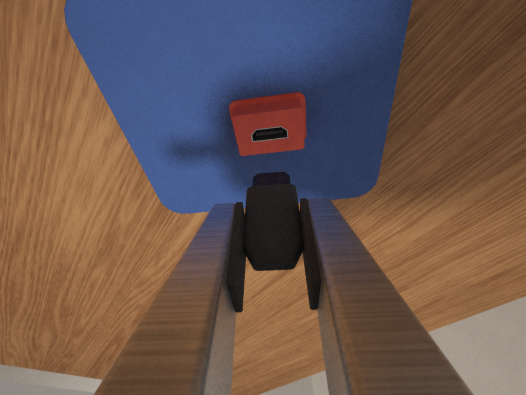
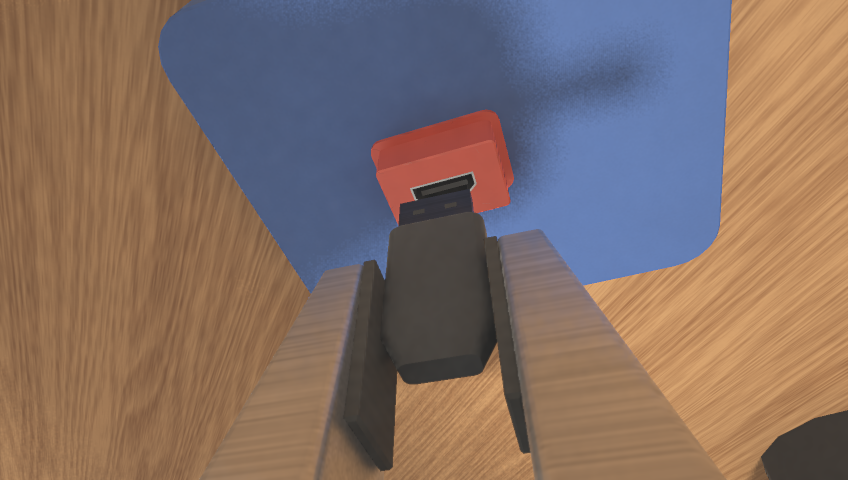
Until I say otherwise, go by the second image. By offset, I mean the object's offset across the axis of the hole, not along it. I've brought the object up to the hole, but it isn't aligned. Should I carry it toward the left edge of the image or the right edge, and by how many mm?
The right edge, 1.7 mm
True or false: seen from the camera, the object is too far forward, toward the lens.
True
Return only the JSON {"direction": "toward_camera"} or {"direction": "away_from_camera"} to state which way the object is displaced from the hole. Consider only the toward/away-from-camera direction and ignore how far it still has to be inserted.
{"direction": "toward_camera"}
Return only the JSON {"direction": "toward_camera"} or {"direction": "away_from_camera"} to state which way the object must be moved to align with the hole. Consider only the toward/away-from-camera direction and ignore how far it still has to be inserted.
{"direction": "away_from_camera"}
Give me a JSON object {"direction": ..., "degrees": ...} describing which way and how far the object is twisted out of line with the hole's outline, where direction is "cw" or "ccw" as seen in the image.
{"direction": "cw", "degrees": 3.2}
